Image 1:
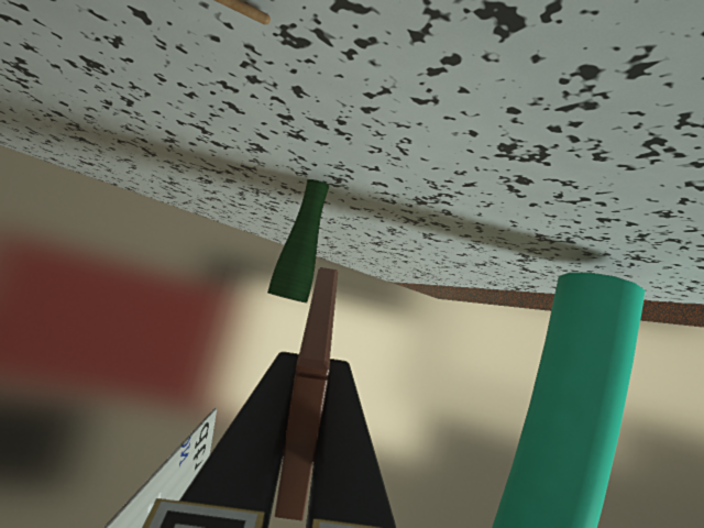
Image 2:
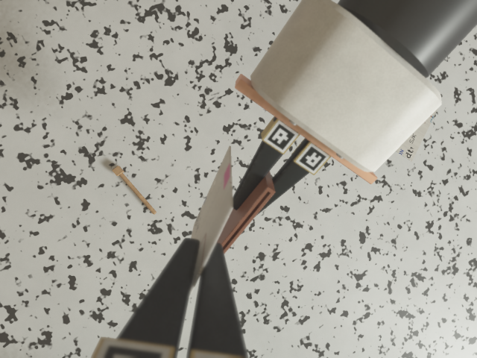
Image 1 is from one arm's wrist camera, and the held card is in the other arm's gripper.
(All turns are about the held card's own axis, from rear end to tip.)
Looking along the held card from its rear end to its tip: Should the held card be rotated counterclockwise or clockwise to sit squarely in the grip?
Counterclockwise

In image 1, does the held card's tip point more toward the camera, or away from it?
Toward

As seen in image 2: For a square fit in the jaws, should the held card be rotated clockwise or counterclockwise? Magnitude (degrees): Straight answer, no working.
13° counterclockwise

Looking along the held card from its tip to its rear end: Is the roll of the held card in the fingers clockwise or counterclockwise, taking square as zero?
Counterclockwise

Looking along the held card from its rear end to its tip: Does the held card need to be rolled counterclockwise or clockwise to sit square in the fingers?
Counterclockwise
